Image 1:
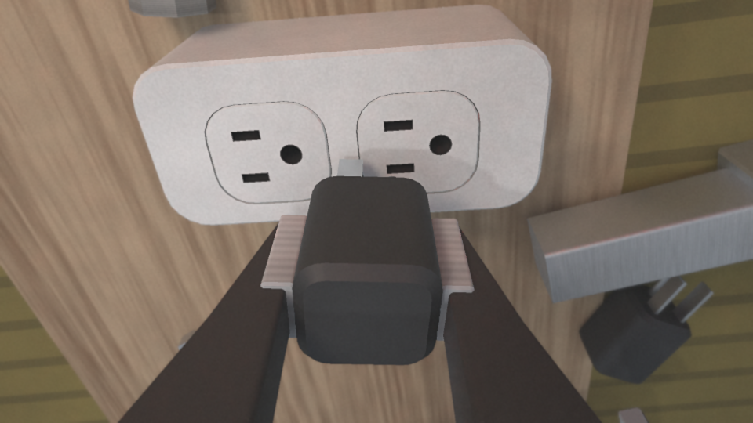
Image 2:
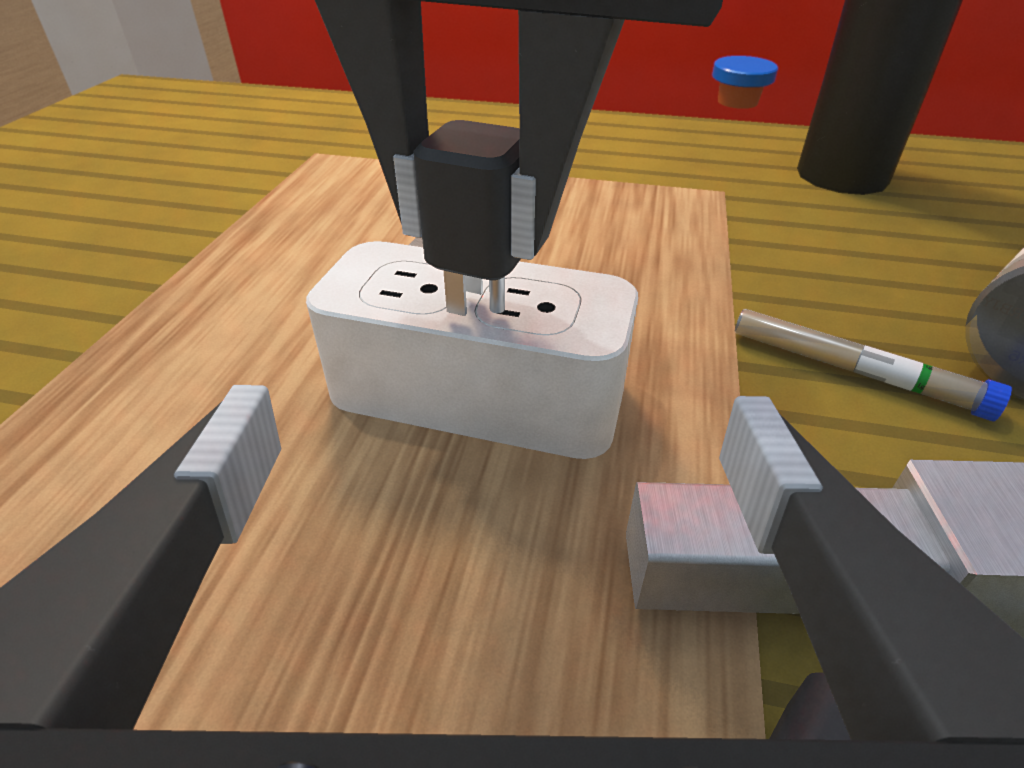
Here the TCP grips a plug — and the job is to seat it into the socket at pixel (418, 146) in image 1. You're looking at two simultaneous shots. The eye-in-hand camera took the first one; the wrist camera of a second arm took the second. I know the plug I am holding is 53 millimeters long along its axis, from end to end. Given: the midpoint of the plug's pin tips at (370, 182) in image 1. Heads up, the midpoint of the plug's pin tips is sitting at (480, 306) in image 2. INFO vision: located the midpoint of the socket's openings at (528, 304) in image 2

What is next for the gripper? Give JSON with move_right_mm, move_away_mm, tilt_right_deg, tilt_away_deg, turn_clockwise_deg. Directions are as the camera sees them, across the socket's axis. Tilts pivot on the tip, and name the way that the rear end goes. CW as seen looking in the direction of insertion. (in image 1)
{"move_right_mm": 13.7, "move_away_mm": -8.6, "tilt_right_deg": 0, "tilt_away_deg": 0, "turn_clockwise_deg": -6}
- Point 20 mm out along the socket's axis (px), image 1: (424, 183)
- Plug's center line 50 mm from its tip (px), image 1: (367, 314)
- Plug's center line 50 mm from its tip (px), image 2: (474, 149)
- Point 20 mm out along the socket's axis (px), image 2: (530, 249)
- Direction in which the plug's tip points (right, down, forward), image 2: [0.00, 0.75, 0.67]
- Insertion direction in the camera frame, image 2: [0.00, 0.75, 0.66]
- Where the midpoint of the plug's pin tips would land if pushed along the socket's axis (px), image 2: (480, 312)
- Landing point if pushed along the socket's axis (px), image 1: (370, 177)
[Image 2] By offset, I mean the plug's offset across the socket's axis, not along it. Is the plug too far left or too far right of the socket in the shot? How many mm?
Left, 15.5 mm
